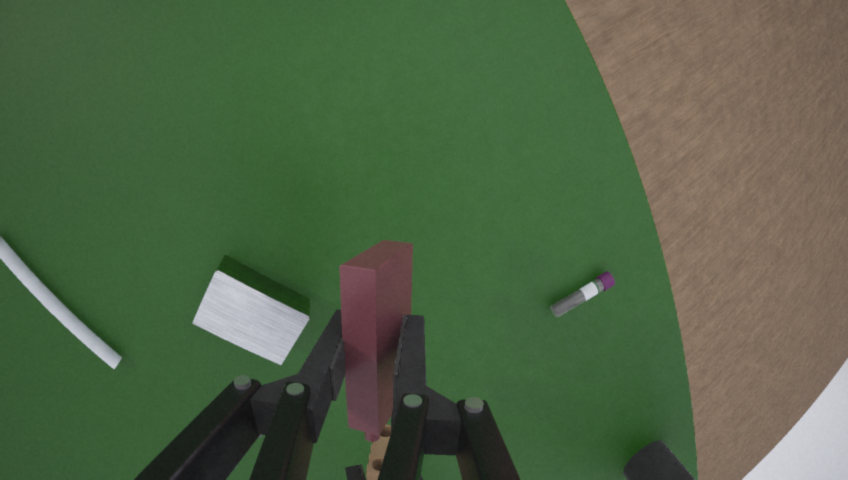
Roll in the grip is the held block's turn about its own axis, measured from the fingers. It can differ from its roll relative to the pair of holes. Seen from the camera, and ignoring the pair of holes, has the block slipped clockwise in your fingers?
Yes
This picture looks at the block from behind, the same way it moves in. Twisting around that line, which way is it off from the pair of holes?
Clockwise.
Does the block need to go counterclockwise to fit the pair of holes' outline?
Yes
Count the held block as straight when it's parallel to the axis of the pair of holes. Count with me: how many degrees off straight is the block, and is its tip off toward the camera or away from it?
8 degrees, toward the camera.
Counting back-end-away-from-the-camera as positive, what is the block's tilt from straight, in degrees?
8 degrees
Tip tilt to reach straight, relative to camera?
8° away from the camera.
